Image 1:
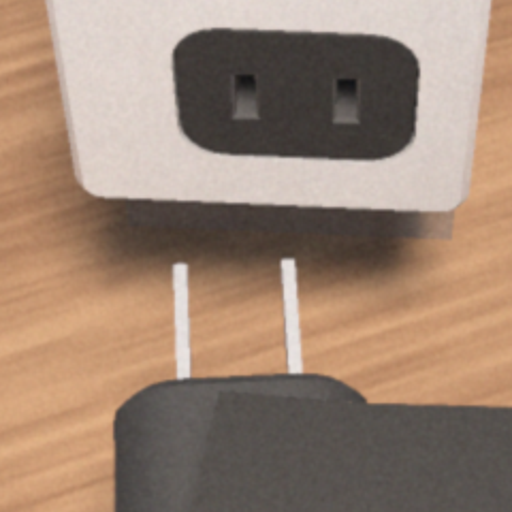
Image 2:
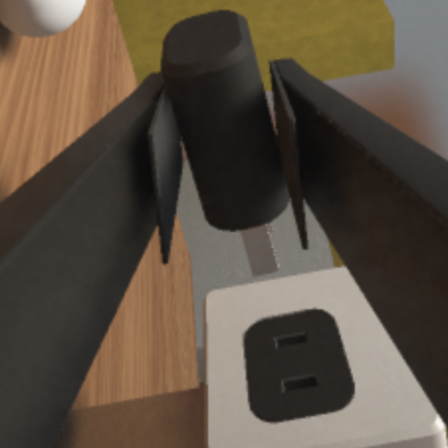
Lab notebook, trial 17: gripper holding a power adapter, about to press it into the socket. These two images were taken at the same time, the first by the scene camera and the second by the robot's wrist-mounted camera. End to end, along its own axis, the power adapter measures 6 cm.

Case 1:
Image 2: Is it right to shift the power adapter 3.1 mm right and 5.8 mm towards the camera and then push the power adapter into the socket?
No. Tilt the power adapter's rear end 4.2 deg right and 6.9 deg away from the camera, pivoting on its leading end. Then make that move, and guide it straight in.
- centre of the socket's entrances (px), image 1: x=295, y=99
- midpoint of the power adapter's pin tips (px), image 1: x=234, y=273
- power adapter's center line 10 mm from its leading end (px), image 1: x=238, y=346
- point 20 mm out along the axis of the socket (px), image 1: x=285, y=225
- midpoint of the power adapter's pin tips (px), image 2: x=263, y=252
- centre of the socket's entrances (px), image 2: x=295, y=360
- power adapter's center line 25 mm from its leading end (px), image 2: x=239, y=167
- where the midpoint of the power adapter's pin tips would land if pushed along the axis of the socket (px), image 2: x=279, y=343
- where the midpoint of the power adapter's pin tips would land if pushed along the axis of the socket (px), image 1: x=250, y=113
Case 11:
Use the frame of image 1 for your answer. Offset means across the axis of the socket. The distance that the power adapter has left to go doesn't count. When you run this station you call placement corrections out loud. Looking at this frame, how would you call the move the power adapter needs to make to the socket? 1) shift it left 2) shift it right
2
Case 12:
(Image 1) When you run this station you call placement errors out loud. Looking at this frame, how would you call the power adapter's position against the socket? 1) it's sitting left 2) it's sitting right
1
